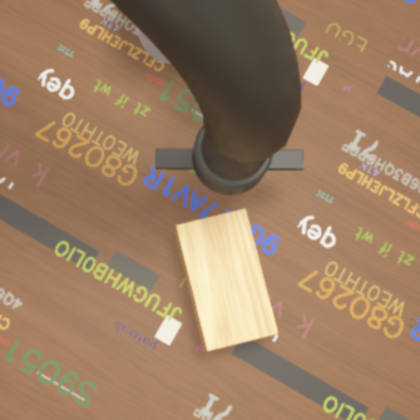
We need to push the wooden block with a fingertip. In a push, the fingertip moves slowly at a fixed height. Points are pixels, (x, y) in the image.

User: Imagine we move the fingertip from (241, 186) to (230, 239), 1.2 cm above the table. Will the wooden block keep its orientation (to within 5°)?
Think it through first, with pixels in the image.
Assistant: In the image, it goes mostly down.
The center of mass is at (223, 280).
The push's line passes through the center of mass.
Pushing down, through the center of mass, slides it with almost no turn.
Answer: Yes
